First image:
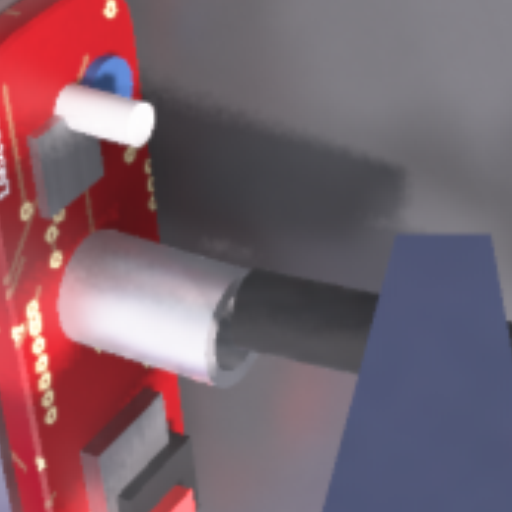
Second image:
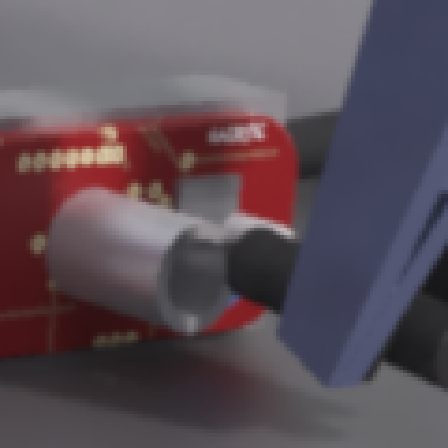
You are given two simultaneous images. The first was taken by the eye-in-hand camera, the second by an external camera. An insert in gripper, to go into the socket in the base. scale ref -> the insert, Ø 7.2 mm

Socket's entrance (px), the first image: [238, 329]
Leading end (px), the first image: [249, 308]
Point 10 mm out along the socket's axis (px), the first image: [336, 360]
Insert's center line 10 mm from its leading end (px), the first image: [356, 332]
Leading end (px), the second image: [252, 261]
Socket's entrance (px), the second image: [197, 277]
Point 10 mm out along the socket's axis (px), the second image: [272, 301]
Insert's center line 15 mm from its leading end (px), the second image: [366, 312]
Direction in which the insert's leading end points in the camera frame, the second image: [-0.61, -0.30, 0.73]
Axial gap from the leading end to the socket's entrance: 0.3 cm
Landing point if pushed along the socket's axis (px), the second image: [232, 255]
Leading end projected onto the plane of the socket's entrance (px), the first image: [223, 300]
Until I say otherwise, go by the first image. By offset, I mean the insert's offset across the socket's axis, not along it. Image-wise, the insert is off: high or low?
High
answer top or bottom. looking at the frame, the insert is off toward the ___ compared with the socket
top
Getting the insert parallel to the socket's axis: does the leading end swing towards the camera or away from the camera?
Away
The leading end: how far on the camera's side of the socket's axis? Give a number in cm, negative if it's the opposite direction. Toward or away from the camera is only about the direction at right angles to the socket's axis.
0.4
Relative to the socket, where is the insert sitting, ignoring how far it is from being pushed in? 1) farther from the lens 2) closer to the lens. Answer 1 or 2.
2
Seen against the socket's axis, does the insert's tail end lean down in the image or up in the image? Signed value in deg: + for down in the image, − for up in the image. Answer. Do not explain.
-4
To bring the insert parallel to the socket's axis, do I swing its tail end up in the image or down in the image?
Down
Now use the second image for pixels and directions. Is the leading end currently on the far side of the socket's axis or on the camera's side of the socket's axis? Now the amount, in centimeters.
0.4 cm to the far side
